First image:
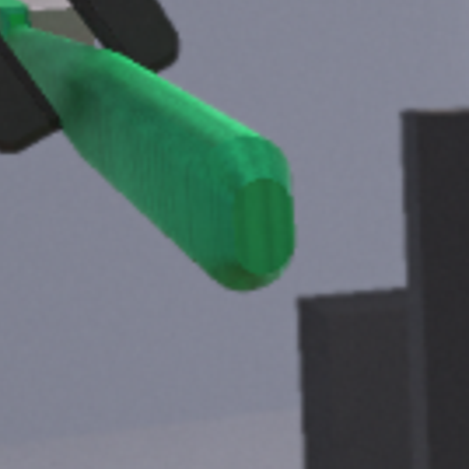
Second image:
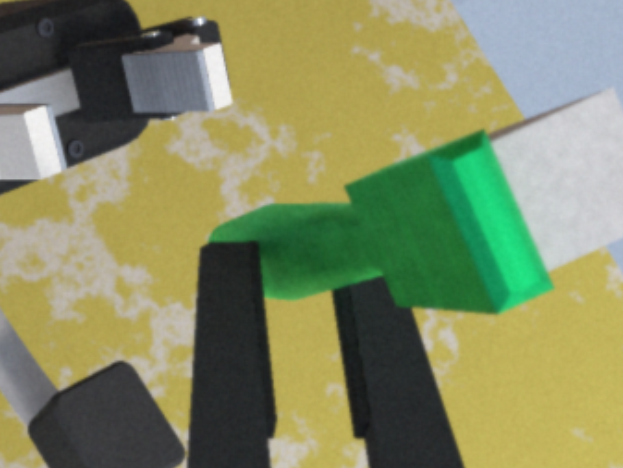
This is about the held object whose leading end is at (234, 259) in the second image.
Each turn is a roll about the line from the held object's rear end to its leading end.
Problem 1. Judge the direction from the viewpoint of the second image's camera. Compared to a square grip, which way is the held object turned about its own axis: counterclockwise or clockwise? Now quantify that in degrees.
counterclockwise, 24.2 degrees

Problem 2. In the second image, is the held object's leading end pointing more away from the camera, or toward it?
away

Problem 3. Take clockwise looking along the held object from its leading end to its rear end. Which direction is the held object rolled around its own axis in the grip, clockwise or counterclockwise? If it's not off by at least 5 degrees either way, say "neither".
clockwise

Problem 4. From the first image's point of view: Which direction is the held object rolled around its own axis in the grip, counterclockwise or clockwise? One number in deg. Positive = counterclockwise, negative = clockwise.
-24.2

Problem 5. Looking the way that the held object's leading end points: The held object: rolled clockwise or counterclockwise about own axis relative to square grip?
counterclockwise
